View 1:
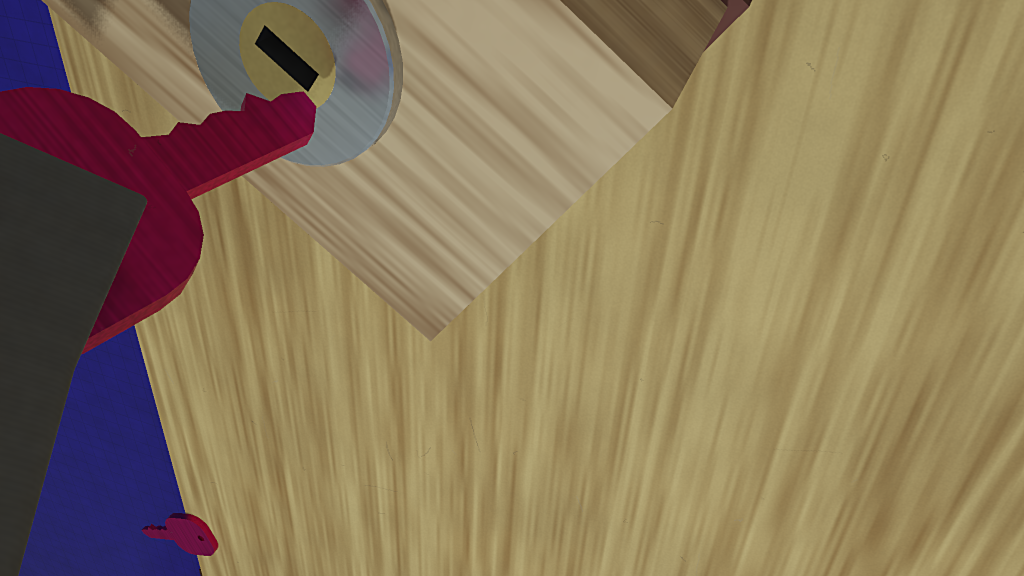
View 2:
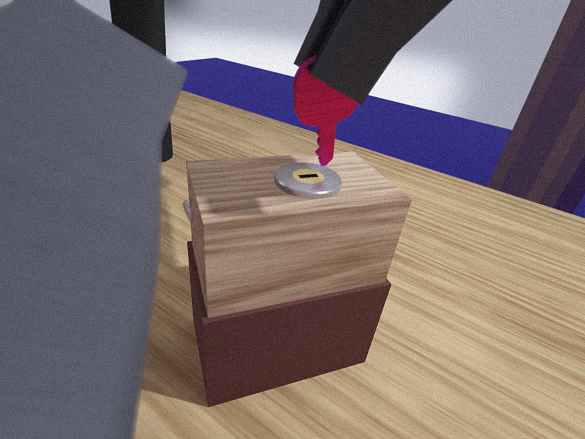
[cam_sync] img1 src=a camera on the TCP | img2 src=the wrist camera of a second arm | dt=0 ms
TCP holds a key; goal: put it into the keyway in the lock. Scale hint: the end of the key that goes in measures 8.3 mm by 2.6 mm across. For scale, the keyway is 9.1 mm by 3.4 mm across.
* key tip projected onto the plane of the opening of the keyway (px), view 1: (328, 91)
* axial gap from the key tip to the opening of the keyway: 0.0051 m
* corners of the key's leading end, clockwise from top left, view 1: (303, 91), (316, 106), (310, 118), (297, 103)
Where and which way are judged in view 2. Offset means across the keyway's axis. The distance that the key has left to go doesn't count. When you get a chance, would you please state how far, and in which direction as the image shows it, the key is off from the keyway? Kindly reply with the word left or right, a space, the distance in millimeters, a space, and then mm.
right 5.7 mm
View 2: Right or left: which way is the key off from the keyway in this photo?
It's off to the right.
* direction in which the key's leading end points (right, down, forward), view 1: [0.58, -0.47, 0.67]
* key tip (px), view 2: (323, 164)
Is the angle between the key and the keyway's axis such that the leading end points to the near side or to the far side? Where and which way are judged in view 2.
far side
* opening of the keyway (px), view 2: (308, 176)
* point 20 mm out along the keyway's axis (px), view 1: (185, 111)
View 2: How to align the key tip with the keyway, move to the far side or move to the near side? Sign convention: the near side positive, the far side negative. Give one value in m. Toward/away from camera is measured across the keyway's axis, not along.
0.0036
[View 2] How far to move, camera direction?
3.6 mm toward the camera.
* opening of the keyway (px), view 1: (286, 58)
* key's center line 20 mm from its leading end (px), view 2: (325, 125)
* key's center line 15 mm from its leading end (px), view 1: (207, 147)
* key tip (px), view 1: (306, 105)
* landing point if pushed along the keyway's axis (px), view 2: (321, 174)
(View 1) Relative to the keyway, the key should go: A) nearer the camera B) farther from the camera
B
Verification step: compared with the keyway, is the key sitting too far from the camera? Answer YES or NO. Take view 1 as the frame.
NO
